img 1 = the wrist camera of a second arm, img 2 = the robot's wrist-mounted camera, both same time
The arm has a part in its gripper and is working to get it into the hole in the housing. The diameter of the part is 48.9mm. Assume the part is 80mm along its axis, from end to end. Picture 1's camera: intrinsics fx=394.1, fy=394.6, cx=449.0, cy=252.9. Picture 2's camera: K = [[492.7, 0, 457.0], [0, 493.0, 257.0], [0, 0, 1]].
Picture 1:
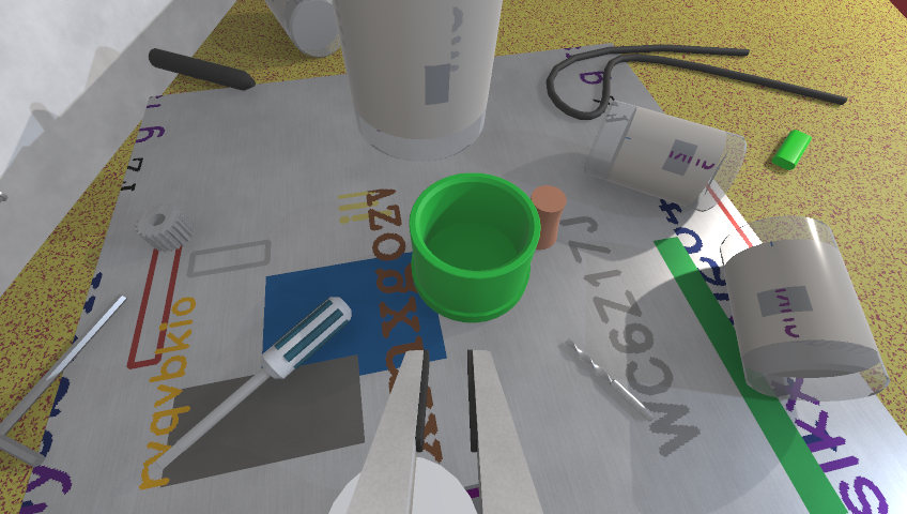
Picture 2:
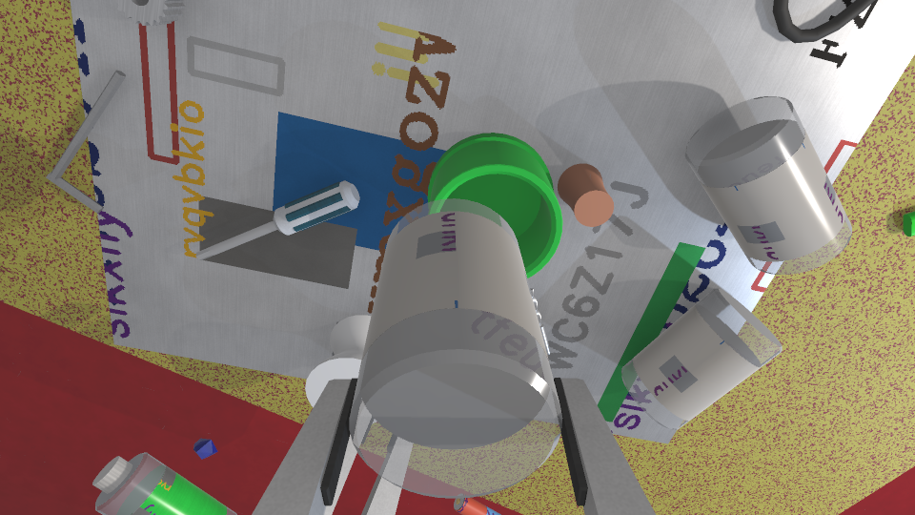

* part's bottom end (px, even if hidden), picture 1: (420, 118)
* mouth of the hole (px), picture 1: (474, 220)
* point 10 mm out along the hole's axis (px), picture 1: (475, 208)
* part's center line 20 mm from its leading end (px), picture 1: (419, 71)
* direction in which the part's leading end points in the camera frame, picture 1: [-0.05, 0.52, 0.85]
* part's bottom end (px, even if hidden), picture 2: (452, 257)
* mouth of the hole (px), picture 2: (494, 230)
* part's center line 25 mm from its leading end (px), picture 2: (453, 296)
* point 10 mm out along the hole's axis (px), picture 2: (495, 239)
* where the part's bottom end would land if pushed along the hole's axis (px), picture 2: (454, 199)
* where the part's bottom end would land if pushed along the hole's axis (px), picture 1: (427, 210)
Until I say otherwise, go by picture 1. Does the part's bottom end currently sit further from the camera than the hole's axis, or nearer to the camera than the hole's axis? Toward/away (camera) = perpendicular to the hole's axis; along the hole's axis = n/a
further
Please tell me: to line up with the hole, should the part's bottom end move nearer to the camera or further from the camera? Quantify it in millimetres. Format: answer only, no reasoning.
6.1 mm nearer
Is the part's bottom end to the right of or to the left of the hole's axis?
left
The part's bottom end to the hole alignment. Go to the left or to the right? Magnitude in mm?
24.0 mm right
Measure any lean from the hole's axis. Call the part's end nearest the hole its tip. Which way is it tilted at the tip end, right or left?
left
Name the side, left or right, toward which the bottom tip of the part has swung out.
left
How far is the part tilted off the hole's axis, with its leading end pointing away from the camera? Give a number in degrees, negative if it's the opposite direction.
1
